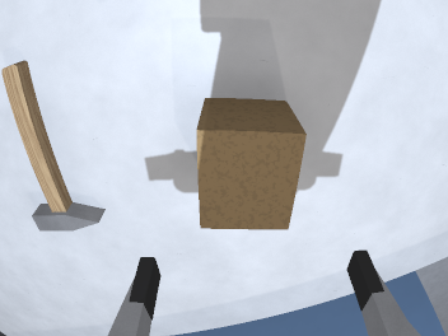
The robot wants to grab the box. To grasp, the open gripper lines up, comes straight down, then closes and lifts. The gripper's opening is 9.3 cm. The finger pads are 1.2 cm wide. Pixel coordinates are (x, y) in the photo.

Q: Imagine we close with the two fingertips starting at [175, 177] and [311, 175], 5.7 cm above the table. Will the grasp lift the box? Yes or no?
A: Yes
